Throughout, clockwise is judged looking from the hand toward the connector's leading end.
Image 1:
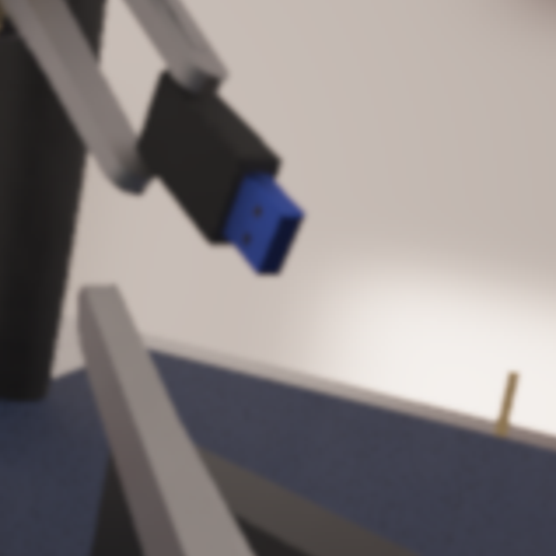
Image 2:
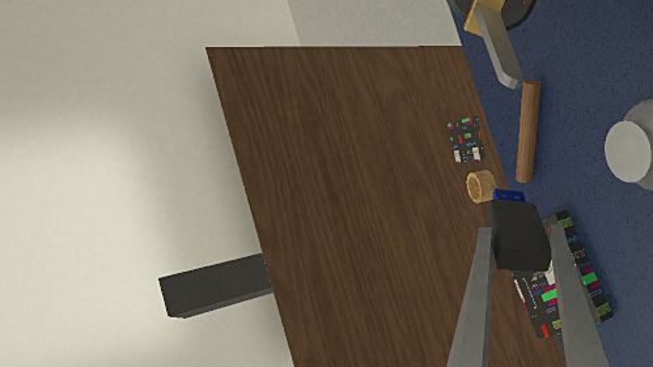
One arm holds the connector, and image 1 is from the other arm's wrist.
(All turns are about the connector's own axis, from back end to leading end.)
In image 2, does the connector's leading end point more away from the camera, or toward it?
Away
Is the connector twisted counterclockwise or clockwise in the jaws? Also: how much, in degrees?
Clockwise, 14.0°
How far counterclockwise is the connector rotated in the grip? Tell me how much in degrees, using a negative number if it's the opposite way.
-14.0
